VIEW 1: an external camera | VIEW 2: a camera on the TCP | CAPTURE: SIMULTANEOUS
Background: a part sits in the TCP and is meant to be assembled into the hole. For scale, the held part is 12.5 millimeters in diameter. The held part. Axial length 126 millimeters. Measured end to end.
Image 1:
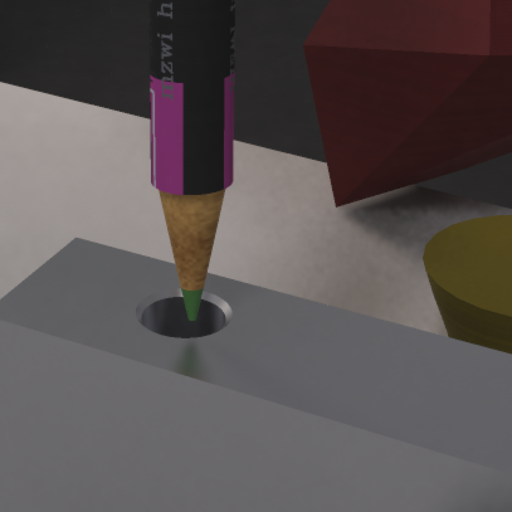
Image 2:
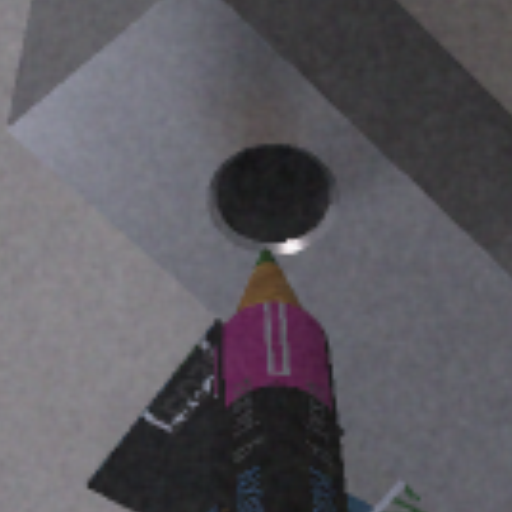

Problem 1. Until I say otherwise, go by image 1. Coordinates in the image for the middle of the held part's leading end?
x=192, y=319
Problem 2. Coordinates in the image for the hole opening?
x=183, y=312
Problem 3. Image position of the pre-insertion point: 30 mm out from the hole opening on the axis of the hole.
x=189, y=143
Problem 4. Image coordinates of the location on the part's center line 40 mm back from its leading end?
x=191, y=71
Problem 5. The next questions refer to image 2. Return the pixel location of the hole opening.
x=273, y=199
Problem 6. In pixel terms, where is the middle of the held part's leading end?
x=266, y=253
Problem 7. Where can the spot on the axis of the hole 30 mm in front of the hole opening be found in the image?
x=281, y=350
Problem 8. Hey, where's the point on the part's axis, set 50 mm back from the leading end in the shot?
x=280, y=495
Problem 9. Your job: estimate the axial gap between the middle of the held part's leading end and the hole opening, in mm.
2.4 mm
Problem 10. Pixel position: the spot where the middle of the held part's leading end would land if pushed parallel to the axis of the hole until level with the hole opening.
x=265, y=242
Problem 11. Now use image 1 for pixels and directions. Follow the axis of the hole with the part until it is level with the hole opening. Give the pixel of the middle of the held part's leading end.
x=191, y=332
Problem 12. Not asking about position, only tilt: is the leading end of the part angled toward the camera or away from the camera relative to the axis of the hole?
toward
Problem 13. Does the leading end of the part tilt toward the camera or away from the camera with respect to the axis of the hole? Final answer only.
toward
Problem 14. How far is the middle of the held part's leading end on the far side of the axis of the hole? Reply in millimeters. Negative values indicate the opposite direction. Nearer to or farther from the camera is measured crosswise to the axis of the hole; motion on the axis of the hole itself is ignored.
-6.0
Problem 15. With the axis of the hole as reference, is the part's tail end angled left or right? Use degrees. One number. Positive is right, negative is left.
-2
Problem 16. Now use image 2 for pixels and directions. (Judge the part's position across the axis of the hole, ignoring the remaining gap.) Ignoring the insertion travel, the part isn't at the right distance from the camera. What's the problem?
It's too far from the camera.
